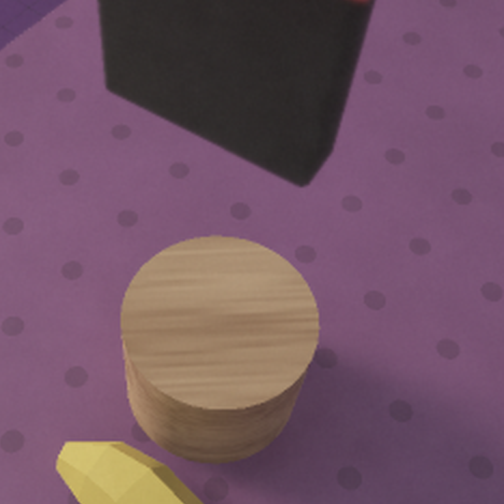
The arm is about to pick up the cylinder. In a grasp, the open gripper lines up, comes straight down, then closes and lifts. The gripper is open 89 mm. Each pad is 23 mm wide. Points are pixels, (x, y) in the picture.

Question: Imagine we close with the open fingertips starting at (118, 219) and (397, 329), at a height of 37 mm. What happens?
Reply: It's held firmly, and lifts cleanly.
